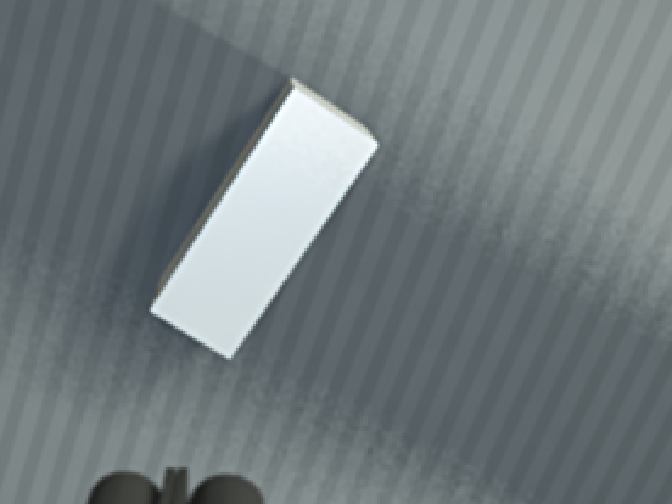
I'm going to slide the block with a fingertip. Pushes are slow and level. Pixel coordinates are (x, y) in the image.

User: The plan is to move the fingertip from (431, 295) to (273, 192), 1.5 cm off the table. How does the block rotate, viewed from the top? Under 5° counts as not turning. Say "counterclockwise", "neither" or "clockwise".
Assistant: counterclockwise
